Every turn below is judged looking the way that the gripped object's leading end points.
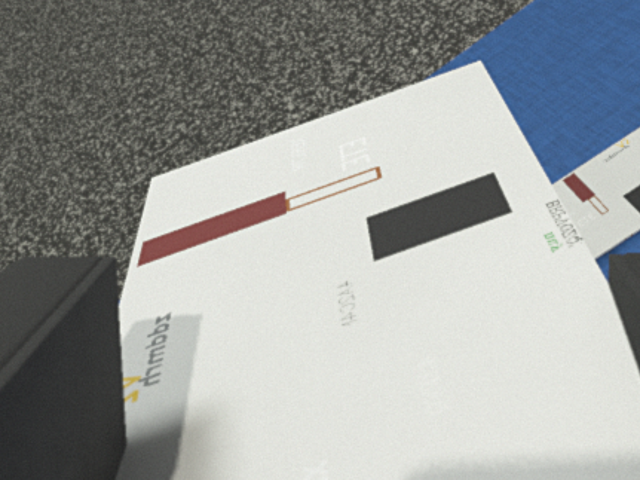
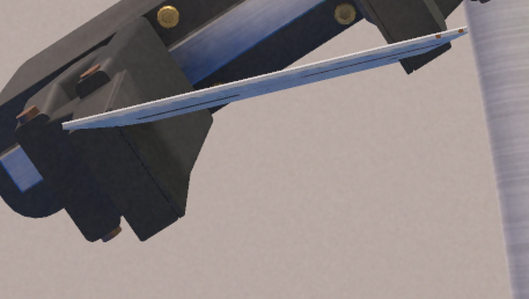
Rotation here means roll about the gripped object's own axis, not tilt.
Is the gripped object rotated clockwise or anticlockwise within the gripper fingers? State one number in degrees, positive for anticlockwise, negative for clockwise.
18.6
